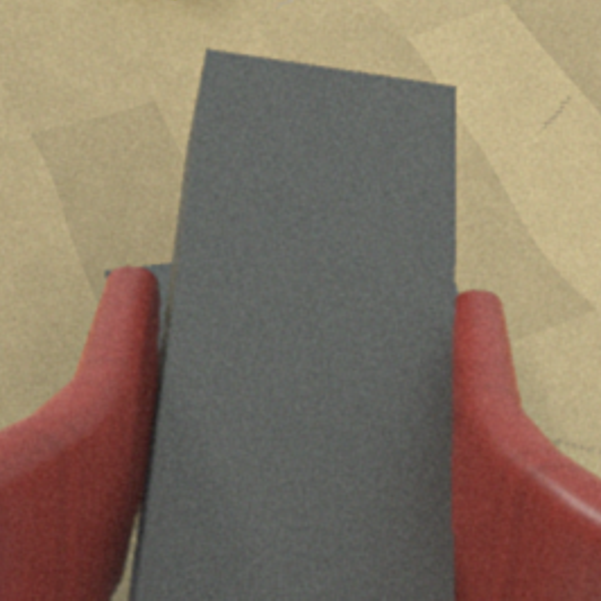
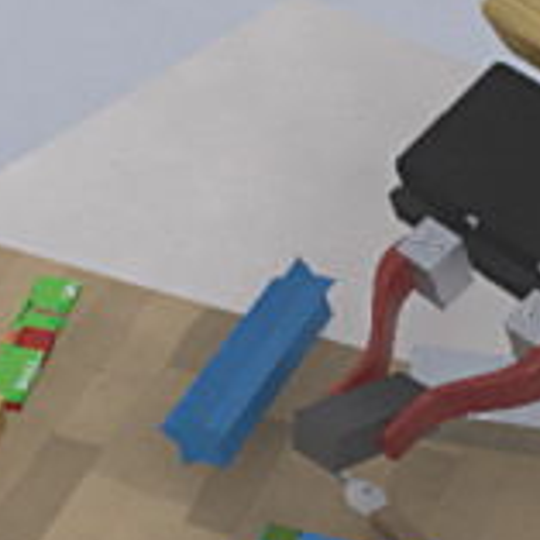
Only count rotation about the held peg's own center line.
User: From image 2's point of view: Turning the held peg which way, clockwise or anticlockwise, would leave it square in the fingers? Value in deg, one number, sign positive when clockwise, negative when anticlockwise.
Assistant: +7

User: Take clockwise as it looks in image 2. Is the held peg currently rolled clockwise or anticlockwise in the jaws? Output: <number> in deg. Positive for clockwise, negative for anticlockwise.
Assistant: -7

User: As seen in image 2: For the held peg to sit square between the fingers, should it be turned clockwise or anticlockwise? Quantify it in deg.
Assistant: 7° clockwise

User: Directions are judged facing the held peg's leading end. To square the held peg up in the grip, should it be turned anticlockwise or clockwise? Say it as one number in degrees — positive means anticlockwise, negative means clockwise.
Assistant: -7
